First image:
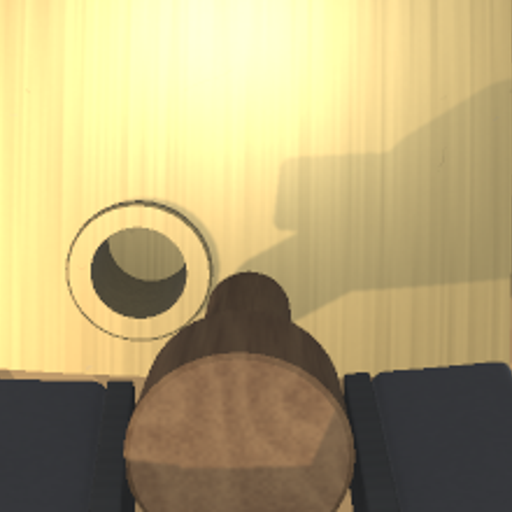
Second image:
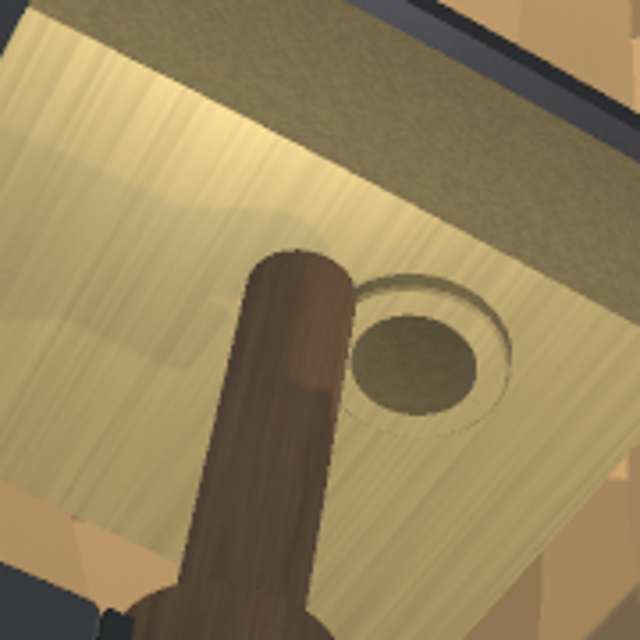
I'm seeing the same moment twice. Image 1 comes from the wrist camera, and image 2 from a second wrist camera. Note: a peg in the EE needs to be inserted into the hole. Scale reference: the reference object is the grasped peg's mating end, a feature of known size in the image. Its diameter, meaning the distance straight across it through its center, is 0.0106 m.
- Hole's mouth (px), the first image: [138, 273]
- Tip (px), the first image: [248, 310]
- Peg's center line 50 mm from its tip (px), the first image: [242, 411]
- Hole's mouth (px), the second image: [413, 366]
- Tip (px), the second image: [301, 294]
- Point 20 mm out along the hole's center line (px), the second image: [393, 501]
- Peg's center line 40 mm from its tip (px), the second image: [239, 604]
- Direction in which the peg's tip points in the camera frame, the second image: [0.12, -0.70, 0.71]
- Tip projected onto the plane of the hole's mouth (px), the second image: [306, 273]
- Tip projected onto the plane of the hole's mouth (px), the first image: [248, 305]
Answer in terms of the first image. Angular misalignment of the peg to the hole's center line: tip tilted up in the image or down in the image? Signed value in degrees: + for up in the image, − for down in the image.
-1
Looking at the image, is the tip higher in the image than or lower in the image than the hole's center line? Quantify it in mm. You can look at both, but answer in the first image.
Lower, 4.3 mm
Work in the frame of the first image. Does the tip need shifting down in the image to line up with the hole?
No
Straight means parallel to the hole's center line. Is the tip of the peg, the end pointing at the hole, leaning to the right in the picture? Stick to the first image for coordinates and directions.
Yes
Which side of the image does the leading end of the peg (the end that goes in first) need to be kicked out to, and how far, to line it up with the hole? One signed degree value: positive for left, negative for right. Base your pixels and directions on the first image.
2°
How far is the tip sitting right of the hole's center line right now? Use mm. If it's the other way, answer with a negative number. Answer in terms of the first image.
14.3
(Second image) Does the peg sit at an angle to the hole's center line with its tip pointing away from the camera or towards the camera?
Towards
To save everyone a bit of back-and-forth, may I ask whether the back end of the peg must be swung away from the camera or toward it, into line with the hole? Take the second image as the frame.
Toward
